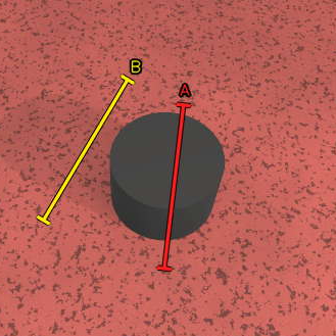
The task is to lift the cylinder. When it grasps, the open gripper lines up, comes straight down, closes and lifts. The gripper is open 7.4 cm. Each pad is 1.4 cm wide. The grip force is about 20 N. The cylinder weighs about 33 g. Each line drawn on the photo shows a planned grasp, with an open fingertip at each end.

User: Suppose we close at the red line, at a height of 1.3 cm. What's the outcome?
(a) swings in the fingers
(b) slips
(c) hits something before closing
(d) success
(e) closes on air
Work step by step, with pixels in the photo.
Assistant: Open fingertips: (164, 268) and (183, 105)
Way in: clear.
The fingers overlap it by 1.4 cm from their tips.
Width at the pads: 4.1 cm
Once gripped, the pads press on it head-on.
Weight: about 33 g
Center of mass: (164, 176), 0.4 cm horizontally from the middle of where it's gripped
The pads can hold that.
Answer: d
